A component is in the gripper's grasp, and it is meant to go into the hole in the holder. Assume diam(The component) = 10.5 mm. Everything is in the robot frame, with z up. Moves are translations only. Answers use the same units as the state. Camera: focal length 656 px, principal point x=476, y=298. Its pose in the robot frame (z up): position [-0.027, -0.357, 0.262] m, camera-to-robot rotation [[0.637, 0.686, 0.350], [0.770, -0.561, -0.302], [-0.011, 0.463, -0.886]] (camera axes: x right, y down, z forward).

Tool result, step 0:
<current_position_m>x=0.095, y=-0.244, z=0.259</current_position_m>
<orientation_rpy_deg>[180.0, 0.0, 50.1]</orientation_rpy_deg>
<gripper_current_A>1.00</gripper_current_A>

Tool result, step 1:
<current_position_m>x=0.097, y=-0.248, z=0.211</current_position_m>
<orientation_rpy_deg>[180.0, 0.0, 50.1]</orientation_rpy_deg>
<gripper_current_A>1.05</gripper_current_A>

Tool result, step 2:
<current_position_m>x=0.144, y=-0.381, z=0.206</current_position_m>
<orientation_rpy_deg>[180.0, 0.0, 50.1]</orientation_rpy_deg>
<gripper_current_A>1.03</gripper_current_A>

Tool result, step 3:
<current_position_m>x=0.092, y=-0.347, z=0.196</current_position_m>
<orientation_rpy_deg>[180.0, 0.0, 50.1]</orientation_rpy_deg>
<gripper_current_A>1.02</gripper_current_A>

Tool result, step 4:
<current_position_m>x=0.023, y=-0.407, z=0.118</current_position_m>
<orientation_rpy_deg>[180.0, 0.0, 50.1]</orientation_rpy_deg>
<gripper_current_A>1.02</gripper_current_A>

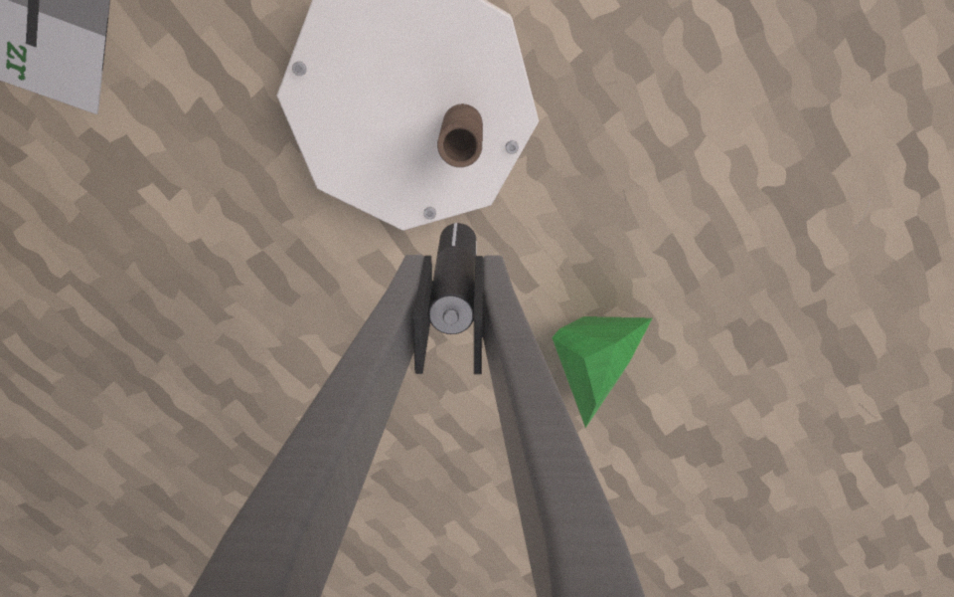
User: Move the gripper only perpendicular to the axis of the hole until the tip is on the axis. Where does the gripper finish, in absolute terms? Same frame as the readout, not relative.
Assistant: x=0.011, y=-0.398, z=0.118
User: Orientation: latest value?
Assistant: [180.0, 0.0, 50.1]
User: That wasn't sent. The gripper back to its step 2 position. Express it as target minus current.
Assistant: x=0.121, y=0.026, z=0.088
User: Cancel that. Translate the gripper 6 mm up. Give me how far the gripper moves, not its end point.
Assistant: x=0.000, y=0.000, z=0.006
